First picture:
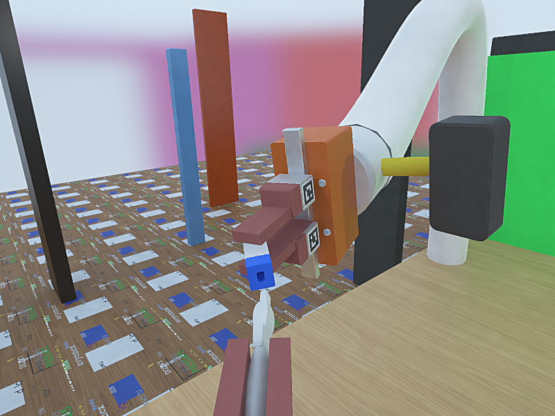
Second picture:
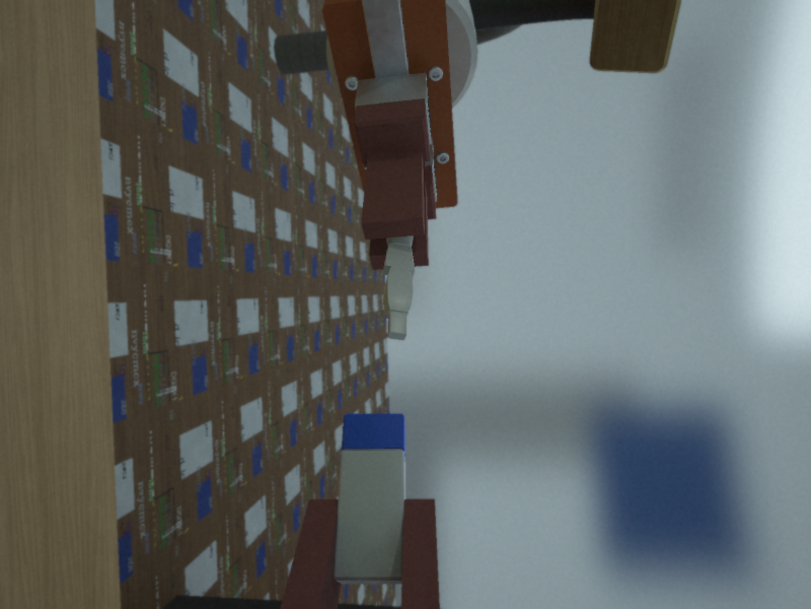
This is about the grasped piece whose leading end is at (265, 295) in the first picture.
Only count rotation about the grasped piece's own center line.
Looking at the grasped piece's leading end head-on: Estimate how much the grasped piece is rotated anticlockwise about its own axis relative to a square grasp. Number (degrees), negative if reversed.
-19
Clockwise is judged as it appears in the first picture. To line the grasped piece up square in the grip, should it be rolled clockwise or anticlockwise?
Clockwise
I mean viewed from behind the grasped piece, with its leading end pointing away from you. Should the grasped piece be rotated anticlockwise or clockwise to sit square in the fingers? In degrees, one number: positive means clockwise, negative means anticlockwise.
+19
